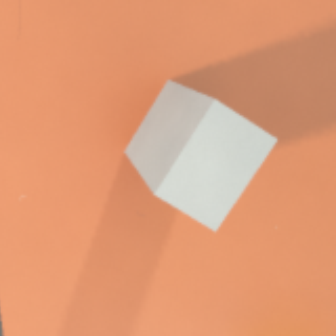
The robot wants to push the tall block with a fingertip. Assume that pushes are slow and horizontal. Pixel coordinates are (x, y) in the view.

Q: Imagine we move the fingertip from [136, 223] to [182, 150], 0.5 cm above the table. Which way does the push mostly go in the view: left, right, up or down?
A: up

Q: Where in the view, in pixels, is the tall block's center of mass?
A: [189, 146]

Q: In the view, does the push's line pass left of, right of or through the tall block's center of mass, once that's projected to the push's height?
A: Right of it

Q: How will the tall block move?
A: It slides, and turns counterclockwise by about 35° (seen from above).
